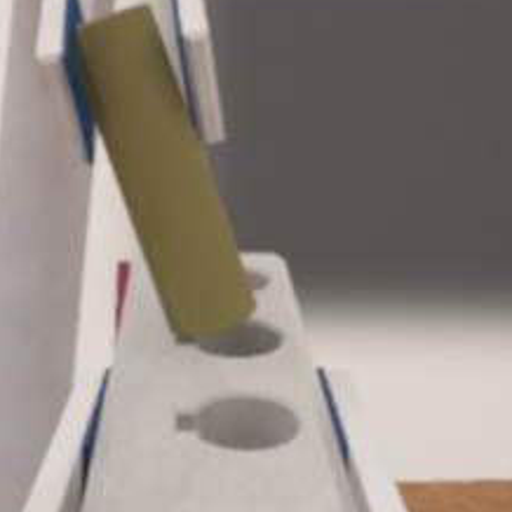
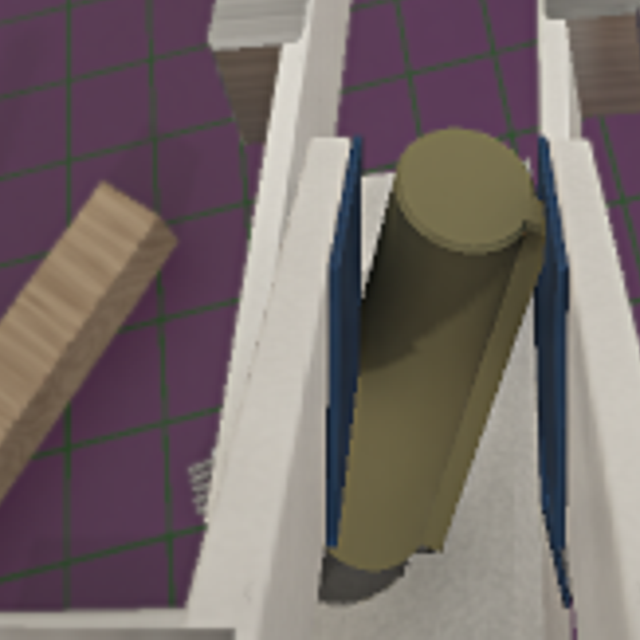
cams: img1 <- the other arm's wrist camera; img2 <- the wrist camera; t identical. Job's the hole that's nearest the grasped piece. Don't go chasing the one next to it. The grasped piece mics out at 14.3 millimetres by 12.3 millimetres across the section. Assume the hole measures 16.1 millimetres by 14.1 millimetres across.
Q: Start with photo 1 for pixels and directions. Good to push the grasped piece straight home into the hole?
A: Not yet. Swing the grasped piece's tail end 19.8° right and 4.3° to the near side, pivoting on its tip. Turn it 15.3° counterclockwise, as seen from its tail end. Shift the grasped piece 2.4 mm right. Then guide it straight in.
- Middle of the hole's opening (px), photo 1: [236, 336]
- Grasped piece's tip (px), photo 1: [221, 319]
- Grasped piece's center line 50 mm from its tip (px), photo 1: [114, 22]
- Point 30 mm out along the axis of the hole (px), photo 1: [237, 150]
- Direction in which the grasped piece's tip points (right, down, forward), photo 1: [0.33, 0.94, 0.01]
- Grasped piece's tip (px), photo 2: [369, 508]
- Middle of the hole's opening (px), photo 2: [350, 528]
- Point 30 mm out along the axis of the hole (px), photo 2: [294, 329]
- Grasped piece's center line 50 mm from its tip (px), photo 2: [463, 194]
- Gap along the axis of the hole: 2.8 mm
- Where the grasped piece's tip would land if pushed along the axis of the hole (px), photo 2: [374, 525]
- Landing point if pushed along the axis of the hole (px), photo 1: [221, 336]
